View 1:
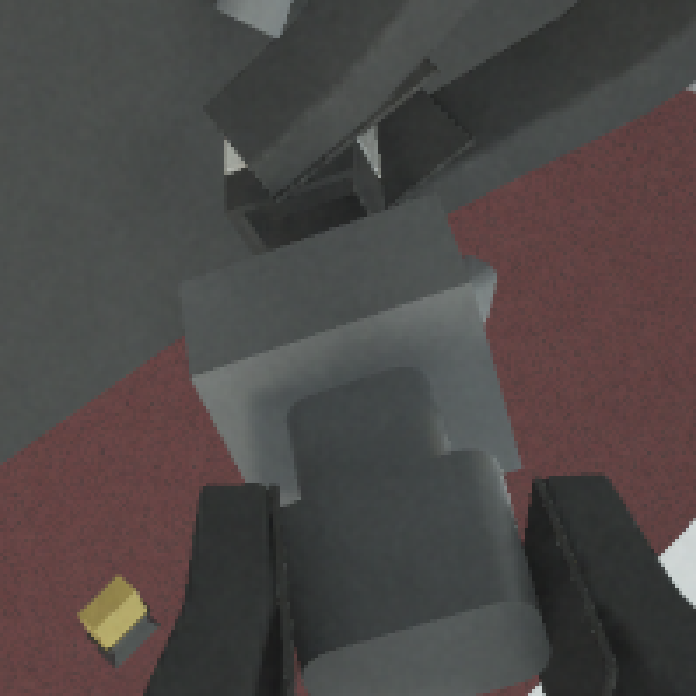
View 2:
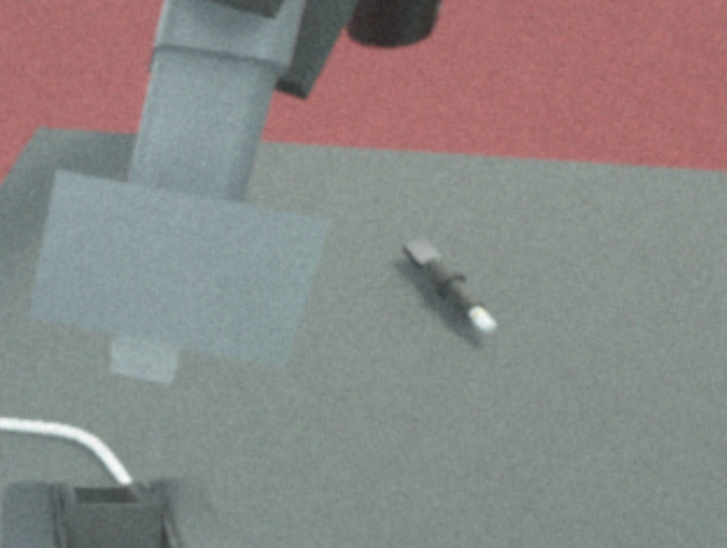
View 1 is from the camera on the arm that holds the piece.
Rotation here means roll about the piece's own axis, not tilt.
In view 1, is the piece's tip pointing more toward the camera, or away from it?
Away
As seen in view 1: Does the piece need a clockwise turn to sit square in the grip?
Yes
